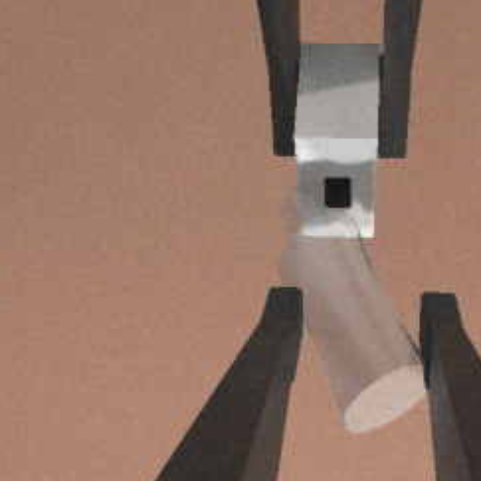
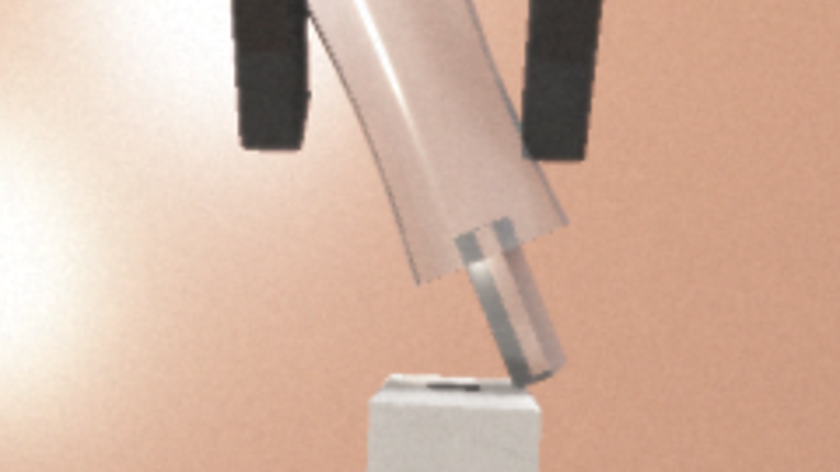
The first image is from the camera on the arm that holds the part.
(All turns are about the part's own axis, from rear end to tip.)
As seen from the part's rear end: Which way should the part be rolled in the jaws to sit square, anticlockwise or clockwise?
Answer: Anticlockwise
